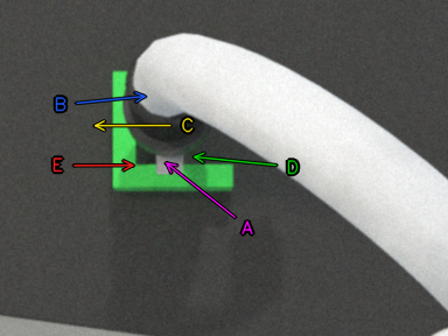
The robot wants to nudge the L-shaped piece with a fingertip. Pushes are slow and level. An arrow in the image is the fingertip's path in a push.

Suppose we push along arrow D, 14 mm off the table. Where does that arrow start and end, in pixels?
From (276, 165) to (194, 156)

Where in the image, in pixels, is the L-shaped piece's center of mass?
(152, 153)

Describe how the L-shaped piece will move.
It slides along with almost no turn.
